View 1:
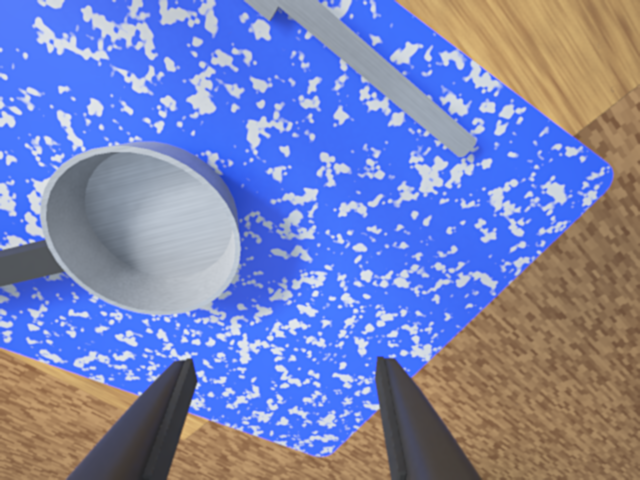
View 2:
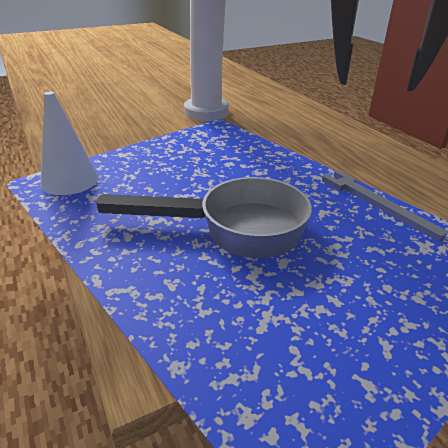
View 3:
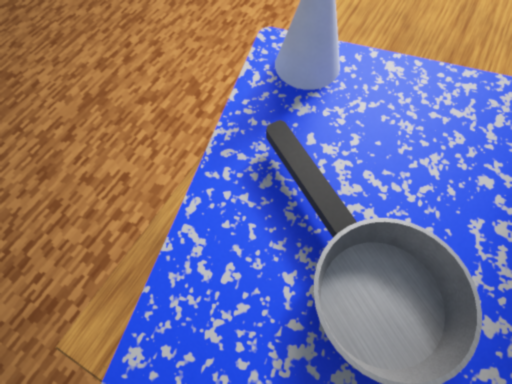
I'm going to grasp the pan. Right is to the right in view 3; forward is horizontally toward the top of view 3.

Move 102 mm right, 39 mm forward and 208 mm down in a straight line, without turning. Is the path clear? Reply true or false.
false
